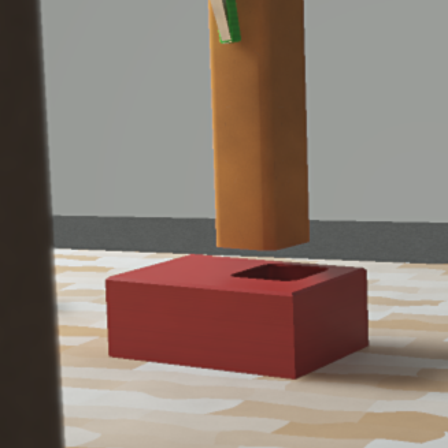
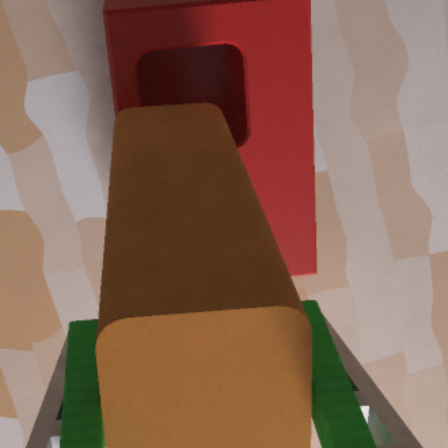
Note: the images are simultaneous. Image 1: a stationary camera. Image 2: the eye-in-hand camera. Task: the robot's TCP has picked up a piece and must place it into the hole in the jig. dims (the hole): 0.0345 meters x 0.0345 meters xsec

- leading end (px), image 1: (263, 243)
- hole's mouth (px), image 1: (280, 272)
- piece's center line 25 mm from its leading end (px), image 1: (262, 190)
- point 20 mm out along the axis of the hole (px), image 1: (279, 229)
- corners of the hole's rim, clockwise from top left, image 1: (227, 276), (269, 263), (332, 268), (292, 281)
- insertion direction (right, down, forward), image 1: [0.02, 0.99, 0.14]
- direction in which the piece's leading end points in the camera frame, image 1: [0.01, 0.99, 0.13]
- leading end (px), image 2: (170, 157)
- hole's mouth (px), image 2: (193, 100)
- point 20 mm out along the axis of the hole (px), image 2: (199, 118)
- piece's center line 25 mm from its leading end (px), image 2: (175, 187)
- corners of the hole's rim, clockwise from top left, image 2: (134, 53), (243, 42), (248, 145), (145, 155)
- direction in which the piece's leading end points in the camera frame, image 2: [-0.06, -0.33, 0.94]
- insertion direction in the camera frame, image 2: [-0.07, -0.32, 0.94]
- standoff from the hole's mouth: 11 mm
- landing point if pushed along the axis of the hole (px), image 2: (168, 146)
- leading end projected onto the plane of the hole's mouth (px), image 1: (264, 266)
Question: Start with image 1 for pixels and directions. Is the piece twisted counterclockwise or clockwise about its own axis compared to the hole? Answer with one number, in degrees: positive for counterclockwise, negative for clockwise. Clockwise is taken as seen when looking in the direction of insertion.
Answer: -2
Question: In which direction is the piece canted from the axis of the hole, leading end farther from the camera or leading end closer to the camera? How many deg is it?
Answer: 1° closer
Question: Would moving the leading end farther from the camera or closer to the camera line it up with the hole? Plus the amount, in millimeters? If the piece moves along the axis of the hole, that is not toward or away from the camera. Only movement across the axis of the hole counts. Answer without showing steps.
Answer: 16 mm closer
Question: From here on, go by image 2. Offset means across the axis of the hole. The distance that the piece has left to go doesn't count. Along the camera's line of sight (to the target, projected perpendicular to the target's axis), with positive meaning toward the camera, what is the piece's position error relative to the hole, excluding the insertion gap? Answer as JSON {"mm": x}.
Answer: {"mm": -13}
